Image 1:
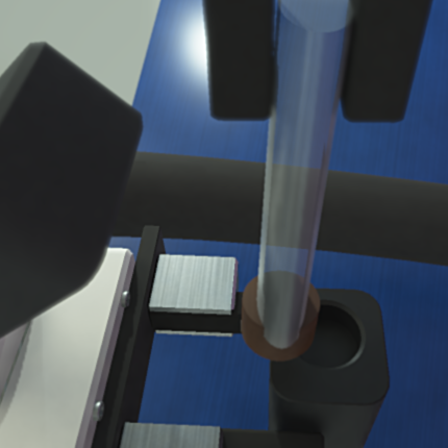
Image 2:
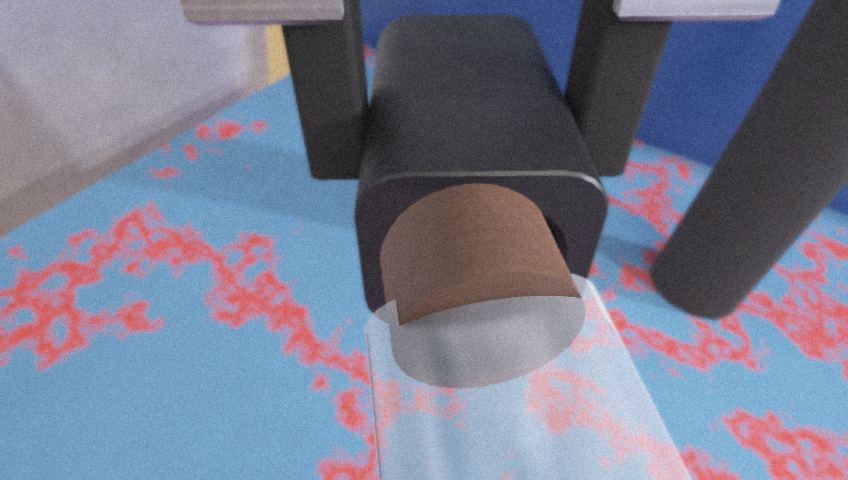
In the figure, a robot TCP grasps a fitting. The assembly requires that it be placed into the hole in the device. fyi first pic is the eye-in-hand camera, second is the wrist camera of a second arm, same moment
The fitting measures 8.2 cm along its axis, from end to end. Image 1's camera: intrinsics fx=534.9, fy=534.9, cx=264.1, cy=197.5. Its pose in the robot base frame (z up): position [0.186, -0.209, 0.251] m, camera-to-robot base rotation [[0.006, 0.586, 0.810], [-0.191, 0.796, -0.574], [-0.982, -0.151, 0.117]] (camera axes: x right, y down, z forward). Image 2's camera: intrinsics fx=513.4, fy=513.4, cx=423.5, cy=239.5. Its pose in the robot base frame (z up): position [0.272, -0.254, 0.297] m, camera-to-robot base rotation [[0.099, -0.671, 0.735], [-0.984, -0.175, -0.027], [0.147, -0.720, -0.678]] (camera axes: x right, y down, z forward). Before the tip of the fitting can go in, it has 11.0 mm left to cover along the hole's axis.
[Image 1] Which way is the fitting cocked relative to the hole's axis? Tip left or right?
left

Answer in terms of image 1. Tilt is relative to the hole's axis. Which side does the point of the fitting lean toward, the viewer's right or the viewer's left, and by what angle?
The viewer's left, 2°

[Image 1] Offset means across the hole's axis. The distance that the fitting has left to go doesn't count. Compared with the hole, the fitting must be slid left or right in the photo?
Right

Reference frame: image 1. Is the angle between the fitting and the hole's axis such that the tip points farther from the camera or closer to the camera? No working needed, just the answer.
closer

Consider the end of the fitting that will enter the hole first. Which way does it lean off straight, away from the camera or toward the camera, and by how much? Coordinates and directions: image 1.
Toward the camera, 9°

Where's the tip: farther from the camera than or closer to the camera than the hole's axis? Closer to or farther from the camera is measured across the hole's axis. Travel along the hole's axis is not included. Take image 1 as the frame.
closer
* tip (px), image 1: [277, 330]
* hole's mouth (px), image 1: [326, 333]
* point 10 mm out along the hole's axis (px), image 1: [330, 314]
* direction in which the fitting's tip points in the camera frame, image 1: [-0.05, 0.77, 0.64]
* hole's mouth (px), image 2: [493, 261]
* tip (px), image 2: [462, 245]
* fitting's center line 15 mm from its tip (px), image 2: [497, 365]
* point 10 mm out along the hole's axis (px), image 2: [502, 316]
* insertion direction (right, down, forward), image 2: [-0.01, -0.68, 0.74]
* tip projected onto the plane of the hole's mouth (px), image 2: [457, 185]
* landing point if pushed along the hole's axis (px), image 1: [276, 350]

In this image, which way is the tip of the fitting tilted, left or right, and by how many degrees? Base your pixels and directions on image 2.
Left, 8 degrees

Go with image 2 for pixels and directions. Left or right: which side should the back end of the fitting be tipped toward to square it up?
Left
